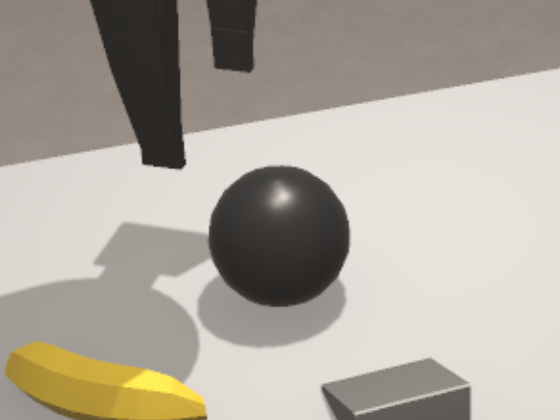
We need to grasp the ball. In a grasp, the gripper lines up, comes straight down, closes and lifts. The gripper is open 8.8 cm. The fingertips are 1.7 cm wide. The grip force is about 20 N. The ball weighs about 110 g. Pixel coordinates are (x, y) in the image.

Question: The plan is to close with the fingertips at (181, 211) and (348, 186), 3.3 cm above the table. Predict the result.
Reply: A finger catches its edge, and pushes it aside.
